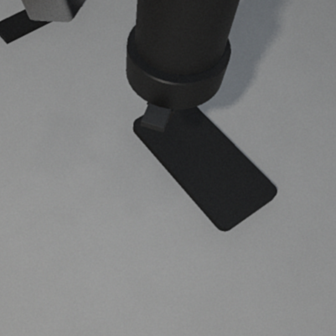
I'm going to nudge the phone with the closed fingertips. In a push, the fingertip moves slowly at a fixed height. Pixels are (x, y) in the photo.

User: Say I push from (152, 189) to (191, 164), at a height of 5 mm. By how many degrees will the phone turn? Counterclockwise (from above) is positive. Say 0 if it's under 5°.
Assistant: 0
